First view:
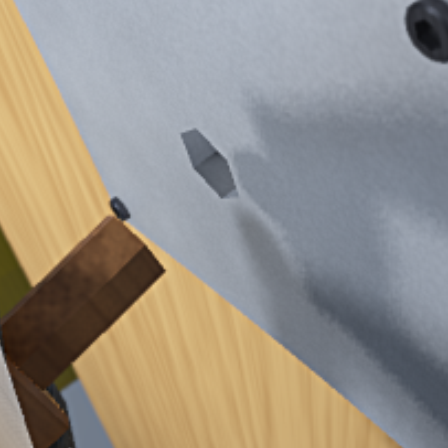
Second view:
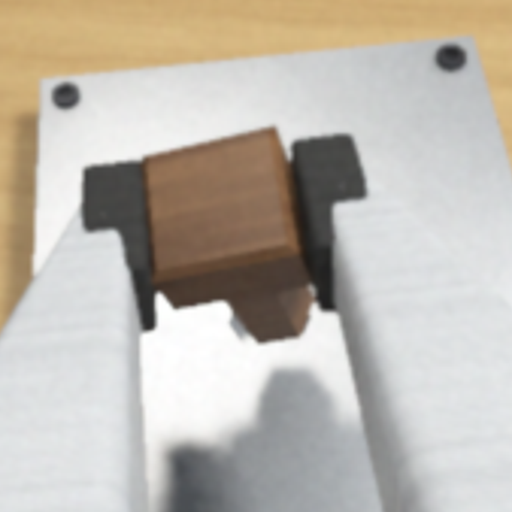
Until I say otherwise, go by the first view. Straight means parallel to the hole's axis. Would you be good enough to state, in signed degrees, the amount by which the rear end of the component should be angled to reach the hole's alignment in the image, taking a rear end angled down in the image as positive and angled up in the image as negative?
-9°
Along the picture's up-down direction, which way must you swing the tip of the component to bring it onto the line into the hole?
Downward
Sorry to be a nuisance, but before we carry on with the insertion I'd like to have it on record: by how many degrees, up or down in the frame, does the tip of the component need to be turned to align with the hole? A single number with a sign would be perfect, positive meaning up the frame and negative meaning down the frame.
-9°
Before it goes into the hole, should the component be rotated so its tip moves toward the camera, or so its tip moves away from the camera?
It should be rotated so its tip moves away from the camera.
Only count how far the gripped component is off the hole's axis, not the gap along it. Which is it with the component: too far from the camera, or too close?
Too close to the camera, 4.3 mm.
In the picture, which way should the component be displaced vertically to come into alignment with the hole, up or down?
Up
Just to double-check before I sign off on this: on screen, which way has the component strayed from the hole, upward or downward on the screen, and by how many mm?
Downward, 2.9 mm
